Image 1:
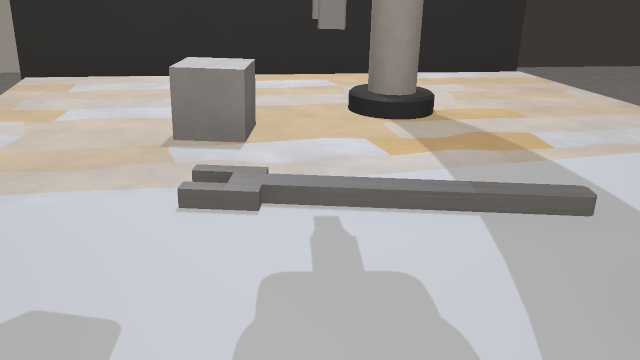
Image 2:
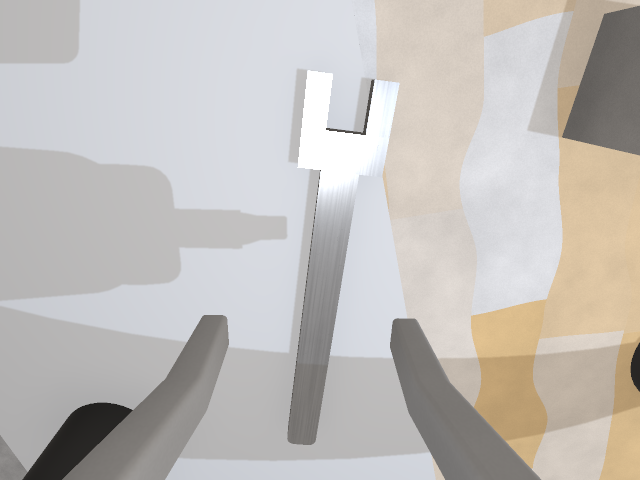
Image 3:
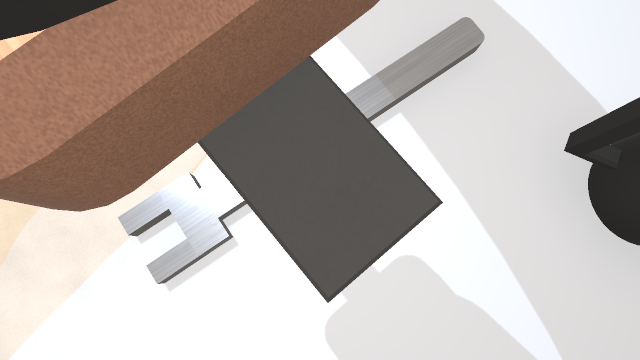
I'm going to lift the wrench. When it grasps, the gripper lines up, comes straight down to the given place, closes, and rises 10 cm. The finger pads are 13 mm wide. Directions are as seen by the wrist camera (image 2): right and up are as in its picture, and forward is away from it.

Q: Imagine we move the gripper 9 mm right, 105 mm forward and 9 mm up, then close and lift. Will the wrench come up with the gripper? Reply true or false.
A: true

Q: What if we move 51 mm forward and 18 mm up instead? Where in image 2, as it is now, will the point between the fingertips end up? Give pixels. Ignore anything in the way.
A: [312, 269]

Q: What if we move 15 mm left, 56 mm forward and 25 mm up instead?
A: [282, 254]

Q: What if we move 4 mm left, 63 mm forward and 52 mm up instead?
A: [306, 200]

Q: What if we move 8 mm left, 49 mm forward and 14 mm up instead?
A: [295, 279]
